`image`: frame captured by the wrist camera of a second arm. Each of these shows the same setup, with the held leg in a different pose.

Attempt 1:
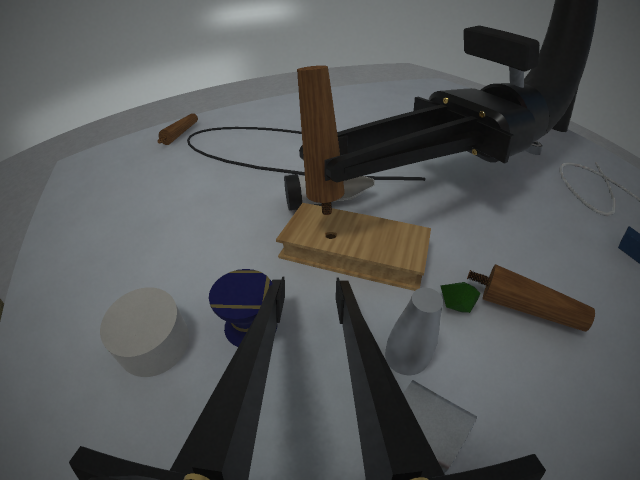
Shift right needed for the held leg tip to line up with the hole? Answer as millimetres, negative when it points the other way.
2.1

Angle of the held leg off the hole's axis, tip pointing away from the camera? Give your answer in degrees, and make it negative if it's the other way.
-2

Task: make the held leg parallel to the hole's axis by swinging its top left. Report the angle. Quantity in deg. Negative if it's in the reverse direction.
-4
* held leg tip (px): x=327, y=212
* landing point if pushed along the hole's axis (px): x=327, y=232
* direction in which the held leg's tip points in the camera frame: [0.10, 0.79, 0.61]

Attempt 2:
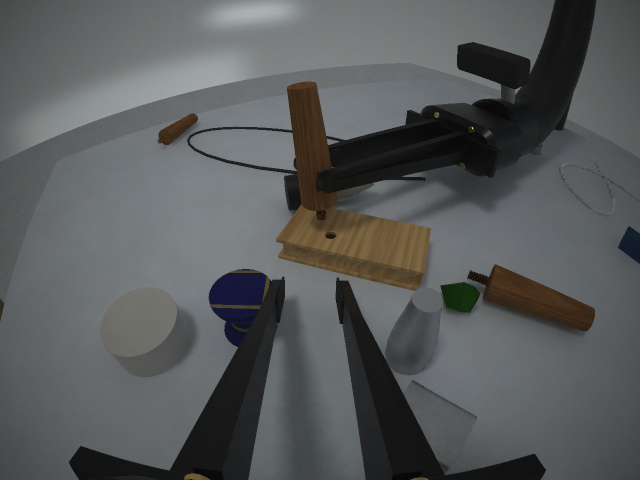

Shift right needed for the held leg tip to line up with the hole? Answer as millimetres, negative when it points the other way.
5.5

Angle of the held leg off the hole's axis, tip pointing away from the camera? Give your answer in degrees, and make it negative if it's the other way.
2

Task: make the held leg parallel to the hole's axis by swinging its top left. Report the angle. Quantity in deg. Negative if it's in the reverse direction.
-6
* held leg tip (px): x=321, y=217
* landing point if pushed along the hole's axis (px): x=321, y=224
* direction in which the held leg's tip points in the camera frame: [0.13, 0.75, 0.65]

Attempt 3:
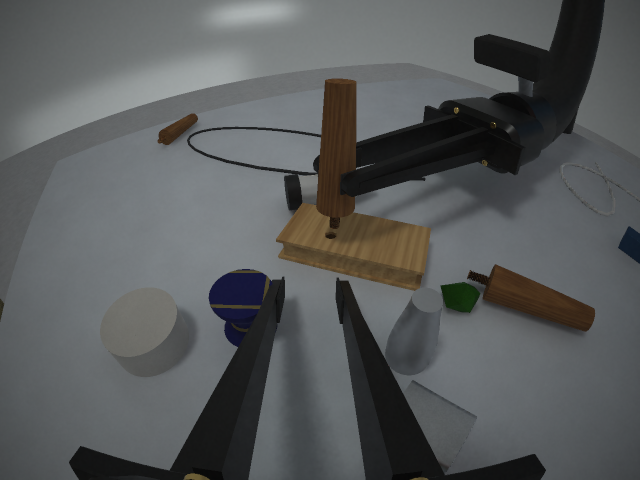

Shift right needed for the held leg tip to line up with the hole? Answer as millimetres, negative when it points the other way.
-2.2

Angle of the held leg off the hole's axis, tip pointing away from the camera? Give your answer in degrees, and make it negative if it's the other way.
-2

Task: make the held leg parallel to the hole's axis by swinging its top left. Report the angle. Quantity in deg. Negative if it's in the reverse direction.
2
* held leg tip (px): x=334, y=226
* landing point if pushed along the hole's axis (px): x=334, y=237
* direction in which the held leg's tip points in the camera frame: [0.00, 0.79, 0.61]

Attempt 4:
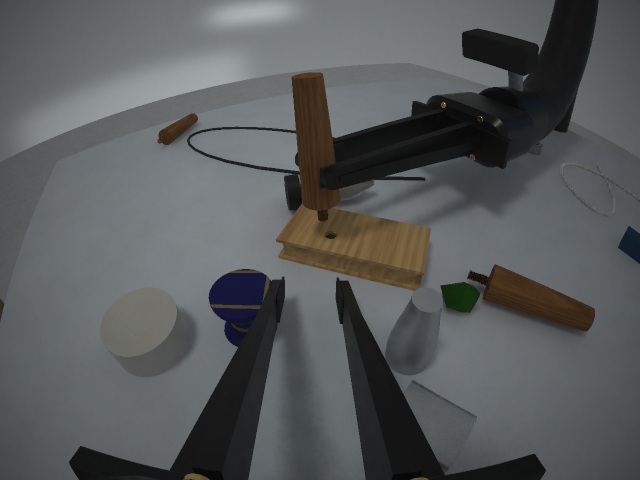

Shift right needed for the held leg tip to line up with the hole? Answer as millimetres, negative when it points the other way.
4.5

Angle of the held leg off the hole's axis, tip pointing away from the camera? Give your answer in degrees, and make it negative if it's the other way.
0

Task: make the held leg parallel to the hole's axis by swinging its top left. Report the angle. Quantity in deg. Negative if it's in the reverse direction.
-4
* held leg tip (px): x=323, y=218
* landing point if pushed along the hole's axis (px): x=323, y=234
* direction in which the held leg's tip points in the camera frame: [0.11, 0.77, 0.63]

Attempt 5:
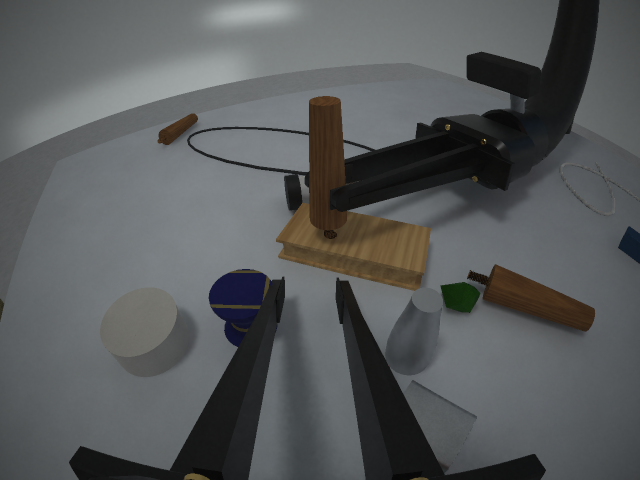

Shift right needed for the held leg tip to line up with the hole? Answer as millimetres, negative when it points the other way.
1.2

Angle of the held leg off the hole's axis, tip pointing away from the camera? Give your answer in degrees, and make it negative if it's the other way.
3

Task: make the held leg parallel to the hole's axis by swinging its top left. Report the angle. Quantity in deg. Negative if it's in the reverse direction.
-1
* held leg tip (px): x=328, y=235
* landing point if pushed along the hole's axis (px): x=328, y=235
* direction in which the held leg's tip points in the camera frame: [0.05, 0.74, 0.68]
